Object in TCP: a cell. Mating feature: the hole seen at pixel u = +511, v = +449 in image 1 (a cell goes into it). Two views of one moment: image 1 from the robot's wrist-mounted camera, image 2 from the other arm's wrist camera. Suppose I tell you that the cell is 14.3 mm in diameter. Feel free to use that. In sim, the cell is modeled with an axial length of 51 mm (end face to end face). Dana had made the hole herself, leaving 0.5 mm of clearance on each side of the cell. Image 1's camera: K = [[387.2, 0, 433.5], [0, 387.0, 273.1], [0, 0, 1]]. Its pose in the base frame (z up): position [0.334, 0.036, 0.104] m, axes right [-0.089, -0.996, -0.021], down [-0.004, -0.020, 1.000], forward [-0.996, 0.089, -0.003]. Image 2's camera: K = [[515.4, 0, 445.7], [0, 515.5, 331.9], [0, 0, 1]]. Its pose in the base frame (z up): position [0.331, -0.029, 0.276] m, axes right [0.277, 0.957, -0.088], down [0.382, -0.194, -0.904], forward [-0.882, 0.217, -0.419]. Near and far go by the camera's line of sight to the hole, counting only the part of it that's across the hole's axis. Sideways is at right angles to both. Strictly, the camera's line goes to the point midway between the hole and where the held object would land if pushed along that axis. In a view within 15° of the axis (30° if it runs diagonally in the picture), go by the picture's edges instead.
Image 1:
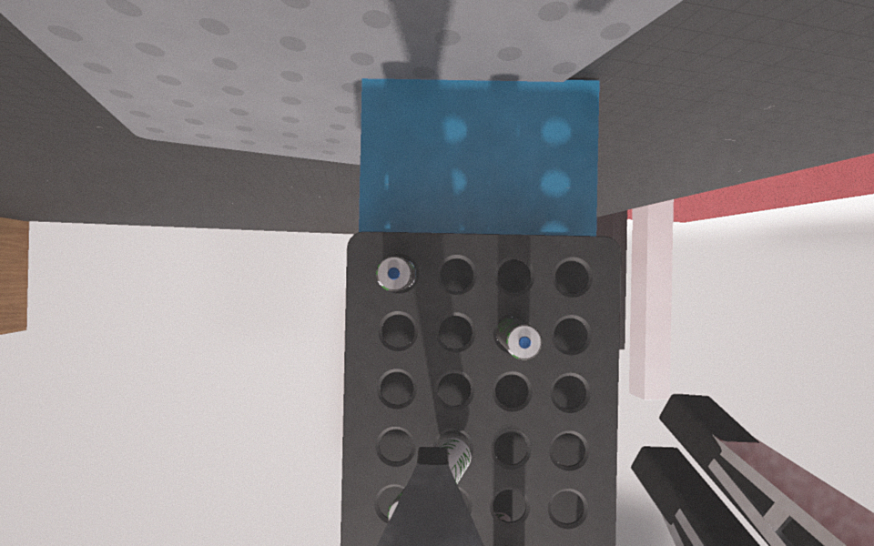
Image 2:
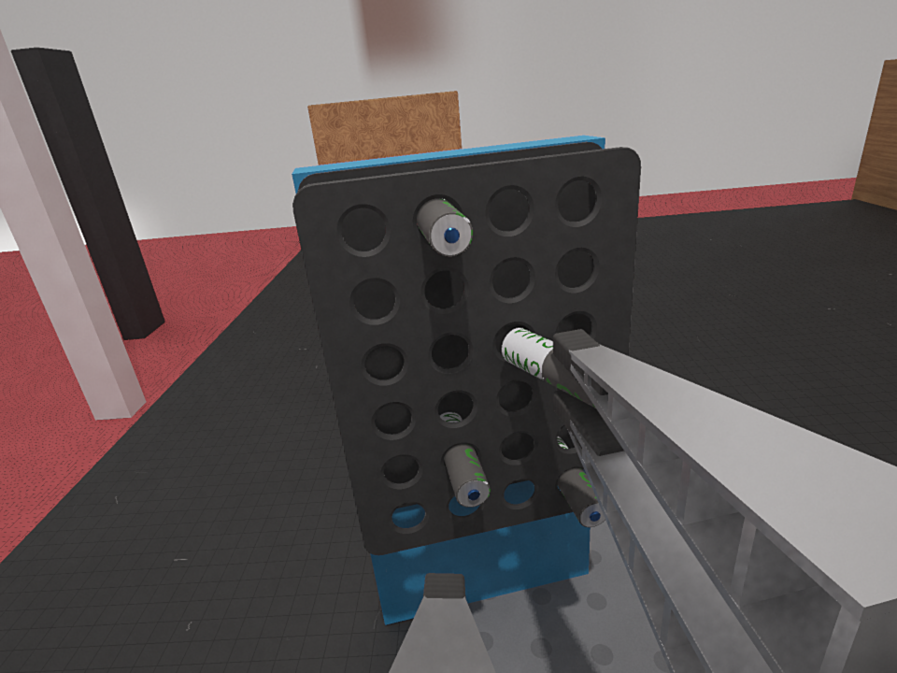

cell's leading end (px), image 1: [455, 453]
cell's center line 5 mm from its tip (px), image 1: [452, 458]
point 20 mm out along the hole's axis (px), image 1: [520, 471]
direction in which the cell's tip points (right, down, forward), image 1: [0.38, -0.01, 0.93]
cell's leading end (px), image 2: [515, 345]
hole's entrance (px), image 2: [451, 353]
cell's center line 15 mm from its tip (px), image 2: [541, 357]
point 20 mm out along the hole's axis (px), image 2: [462, 377]
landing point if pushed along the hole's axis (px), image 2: [512, 341]
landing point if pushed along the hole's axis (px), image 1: [455, 449]
